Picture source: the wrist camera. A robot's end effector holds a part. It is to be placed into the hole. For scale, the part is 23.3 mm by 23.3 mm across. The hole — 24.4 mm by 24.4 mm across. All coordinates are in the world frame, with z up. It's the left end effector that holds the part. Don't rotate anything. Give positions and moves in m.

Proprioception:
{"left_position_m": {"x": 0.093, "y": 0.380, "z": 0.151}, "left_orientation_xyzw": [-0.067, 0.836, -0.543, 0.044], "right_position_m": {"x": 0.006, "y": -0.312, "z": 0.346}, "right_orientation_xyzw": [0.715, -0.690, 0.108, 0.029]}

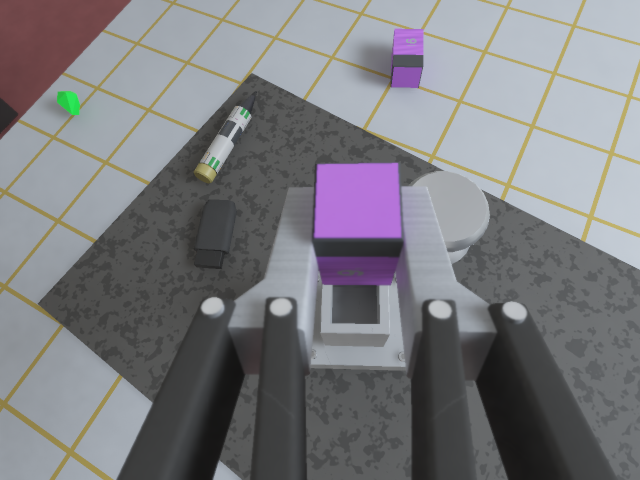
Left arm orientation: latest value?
[-0.067, 0.836, -0.543, 0.044]
